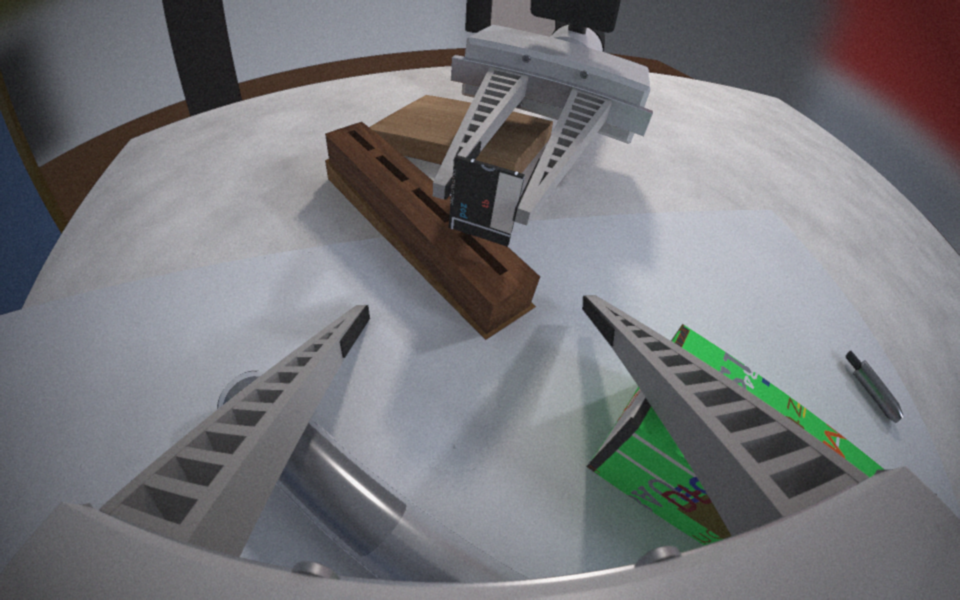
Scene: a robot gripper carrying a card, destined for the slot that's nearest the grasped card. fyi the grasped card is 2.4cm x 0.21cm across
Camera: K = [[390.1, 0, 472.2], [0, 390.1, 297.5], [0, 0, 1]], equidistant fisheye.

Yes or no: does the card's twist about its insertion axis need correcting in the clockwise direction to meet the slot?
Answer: Yes
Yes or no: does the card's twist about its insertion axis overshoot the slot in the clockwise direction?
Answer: No
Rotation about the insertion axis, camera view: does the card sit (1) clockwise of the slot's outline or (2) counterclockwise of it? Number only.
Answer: 2
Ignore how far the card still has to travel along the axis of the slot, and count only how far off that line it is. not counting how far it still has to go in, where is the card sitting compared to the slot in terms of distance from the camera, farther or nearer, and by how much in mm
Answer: farther, 2 mm
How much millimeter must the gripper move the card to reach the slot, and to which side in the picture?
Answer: 2 mm to the right
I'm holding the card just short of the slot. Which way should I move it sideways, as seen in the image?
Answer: Right.
